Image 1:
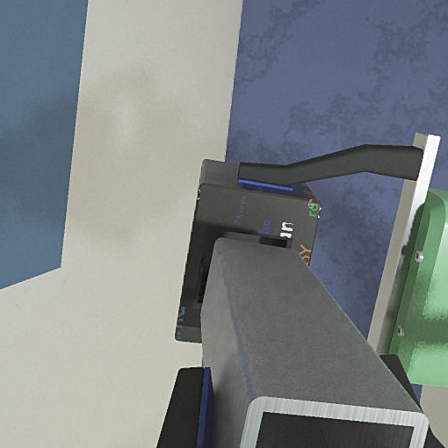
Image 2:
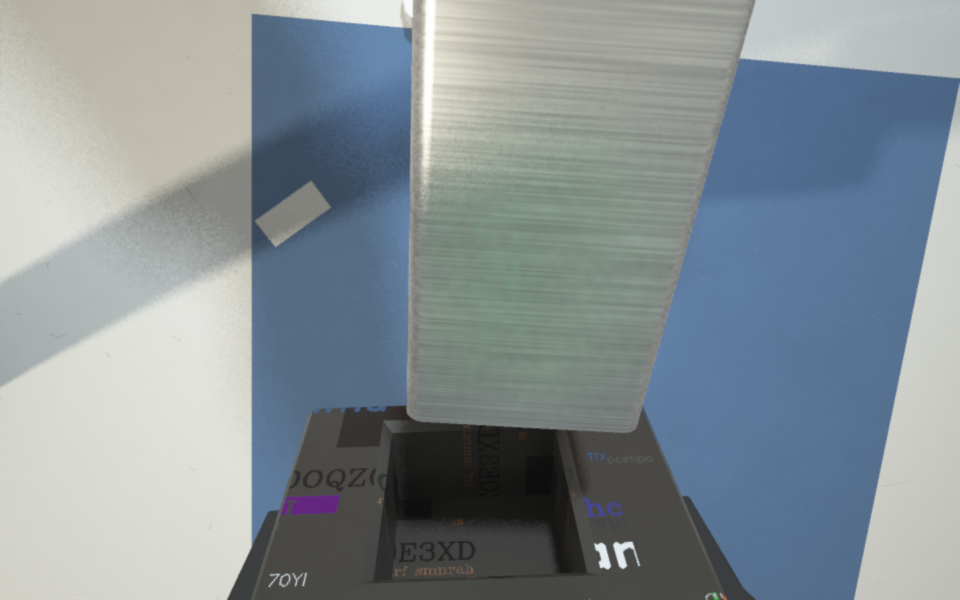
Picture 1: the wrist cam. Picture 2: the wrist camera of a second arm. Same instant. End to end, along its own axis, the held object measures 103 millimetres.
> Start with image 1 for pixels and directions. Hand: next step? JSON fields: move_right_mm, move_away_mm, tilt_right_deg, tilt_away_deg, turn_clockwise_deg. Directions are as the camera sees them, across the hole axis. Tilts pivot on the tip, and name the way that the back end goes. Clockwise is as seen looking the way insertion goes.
{"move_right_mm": -2.0, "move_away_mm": 6.0, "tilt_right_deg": -3, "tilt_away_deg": 4, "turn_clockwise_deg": -2}
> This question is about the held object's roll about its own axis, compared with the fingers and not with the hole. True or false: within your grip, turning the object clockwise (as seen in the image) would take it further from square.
True
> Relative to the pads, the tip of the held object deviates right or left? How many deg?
8° left
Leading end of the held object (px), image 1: [250, 284]
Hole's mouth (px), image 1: [242, 273]
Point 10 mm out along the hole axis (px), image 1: [244, 283]
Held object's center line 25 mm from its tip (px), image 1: [259, 311]
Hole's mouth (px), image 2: [476, 486]
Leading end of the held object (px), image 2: [516, 356]
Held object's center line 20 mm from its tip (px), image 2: [532, 233]
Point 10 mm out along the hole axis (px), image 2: [475, 441]
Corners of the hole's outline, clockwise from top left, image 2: [391, 426], [555, 420], [588, 565], [372, 573]
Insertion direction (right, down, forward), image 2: [0.02, 0.88, 0.48]
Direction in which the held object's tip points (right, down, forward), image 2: [-0.06, 0.86, 0.51]
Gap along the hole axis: 26.6 mm
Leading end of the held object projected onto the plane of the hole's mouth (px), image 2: [513, 485]
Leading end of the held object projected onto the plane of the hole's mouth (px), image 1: [245, 258]
